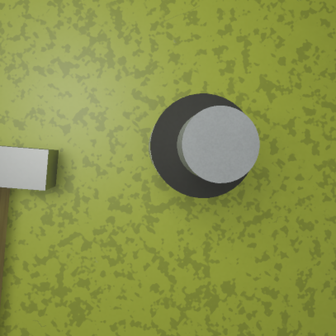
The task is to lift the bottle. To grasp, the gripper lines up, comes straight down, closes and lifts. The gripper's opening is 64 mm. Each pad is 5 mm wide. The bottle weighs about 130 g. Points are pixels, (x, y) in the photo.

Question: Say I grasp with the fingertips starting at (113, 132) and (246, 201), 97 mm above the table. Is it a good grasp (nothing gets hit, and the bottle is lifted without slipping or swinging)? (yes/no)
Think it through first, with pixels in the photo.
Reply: Way in: clear.
The fingers overlap it by 22 mm from their tips.
They only catch its edge, so the first finger pushes it aside.
Answer: no
